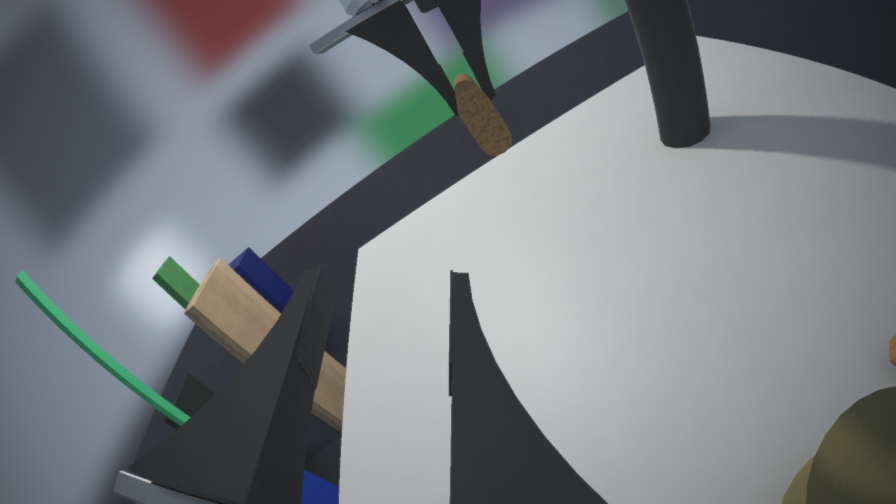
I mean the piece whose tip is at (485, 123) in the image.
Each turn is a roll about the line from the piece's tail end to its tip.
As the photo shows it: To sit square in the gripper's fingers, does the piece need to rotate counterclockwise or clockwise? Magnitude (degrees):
clockwise, 6°
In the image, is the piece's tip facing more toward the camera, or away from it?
toward
